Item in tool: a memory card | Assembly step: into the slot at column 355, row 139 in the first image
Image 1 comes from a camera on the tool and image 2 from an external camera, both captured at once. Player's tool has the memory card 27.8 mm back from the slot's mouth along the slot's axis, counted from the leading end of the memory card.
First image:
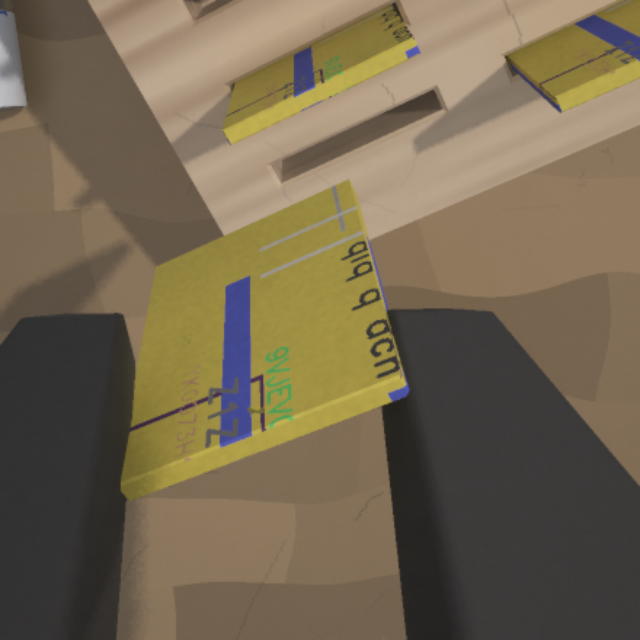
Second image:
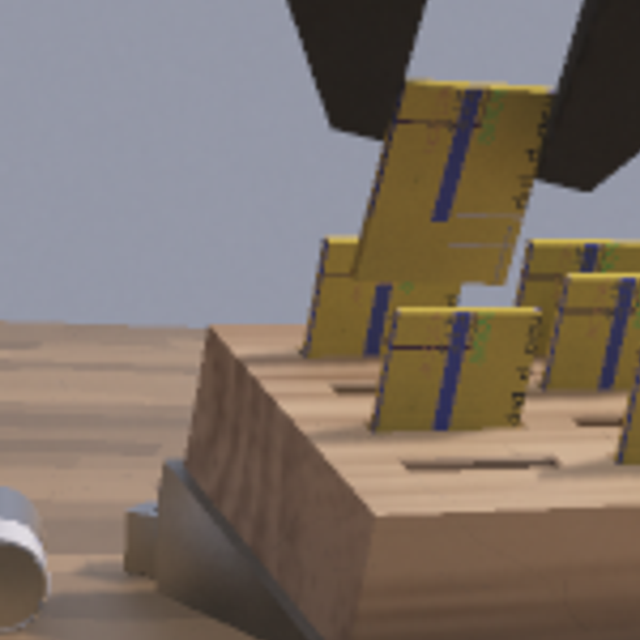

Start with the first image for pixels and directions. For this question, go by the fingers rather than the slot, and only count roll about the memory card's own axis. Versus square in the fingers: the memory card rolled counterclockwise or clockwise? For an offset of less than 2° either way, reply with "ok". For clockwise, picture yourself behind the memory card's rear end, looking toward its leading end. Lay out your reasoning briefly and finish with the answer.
Across its leading end, its midline runs from (160, 272) to (352, 185)
Square in the fingers, that would run from (146, 232) to (362, 228)
So it's rolled about 26° counterclockwise
Answer: counterclockwise
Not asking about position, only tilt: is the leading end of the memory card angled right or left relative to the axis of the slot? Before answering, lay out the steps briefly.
Leading end at (253, 230)
30 mm back along its center line: (257, 424)
If it were straight, that would be at (234, 398)
The difference has a component of 19.7 px right
At about 13.0 px/mm, that's 19.7 / 13.0 = 1.5 mm
Its rear end leans asin(1.5 / 30) = 3° that way, so its leading end points left
Answer: left
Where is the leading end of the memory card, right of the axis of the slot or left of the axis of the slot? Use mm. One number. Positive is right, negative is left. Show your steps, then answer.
Leading end at (253, 230), slot at (355, 139)
Gap along the axis ≈ 27.8 mm
Pushed straight in, it lands at (262, 148)
Its miss has a component of 92.7 px left
Scale that way ≈ 7.04 px/mm
Offset = 92.7 / 7.04 = 13.2 mm
Answer: -13.2
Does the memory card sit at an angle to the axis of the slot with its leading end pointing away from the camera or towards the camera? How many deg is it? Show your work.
If it were straight, the memory card would be seen about 25° from end-on
It's seen about 30° from end-on
Its rear end leans 30 - 25 = 5° away from the camera, so its leading end points towards the camera
Answer: towards, 5°
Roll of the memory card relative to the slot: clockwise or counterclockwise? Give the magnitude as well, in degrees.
0°
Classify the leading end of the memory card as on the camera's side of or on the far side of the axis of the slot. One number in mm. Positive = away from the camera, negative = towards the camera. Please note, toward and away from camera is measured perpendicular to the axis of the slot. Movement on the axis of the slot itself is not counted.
0.6
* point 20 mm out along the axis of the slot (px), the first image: (367, 192)
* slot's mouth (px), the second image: (482, 462)
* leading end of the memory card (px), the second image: (428, 280)
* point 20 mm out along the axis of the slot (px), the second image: (507, 342)
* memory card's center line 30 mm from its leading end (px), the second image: (477, 97)
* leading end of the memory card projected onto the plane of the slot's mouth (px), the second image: (394, 451)
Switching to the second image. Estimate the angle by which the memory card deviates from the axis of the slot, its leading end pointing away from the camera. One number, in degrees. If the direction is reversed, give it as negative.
5
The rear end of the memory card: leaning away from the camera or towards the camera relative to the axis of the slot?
towards
